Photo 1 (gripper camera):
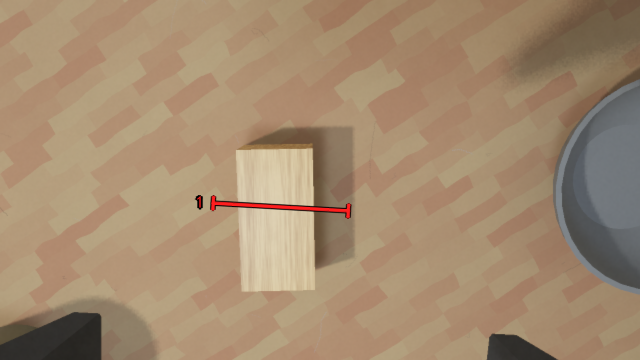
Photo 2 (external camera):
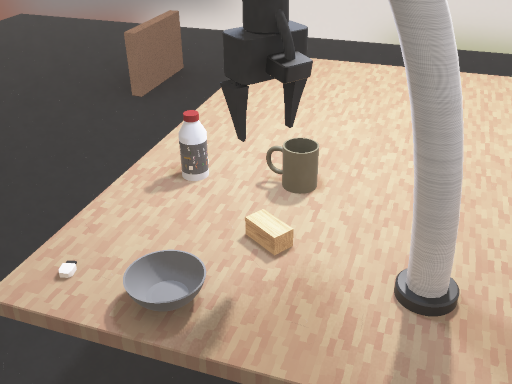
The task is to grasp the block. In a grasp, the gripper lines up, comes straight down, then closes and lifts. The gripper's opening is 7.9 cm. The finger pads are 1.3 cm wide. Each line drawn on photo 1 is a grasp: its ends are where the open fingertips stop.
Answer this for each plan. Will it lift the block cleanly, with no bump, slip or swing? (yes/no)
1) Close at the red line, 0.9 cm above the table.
yes
